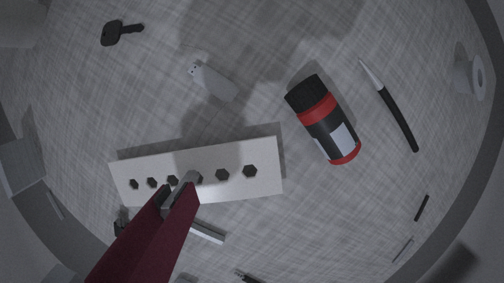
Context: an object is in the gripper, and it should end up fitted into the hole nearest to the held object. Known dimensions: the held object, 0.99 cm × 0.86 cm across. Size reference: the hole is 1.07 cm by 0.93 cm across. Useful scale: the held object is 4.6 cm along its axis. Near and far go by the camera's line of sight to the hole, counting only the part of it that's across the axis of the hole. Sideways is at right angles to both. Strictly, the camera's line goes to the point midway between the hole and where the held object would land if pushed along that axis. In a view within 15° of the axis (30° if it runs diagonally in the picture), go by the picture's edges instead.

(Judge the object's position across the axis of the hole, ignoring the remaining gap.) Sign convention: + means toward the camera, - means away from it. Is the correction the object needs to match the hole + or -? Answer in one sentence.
The correction is -.
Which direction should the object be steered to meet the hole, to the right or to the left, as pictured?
It should be steered to the right.
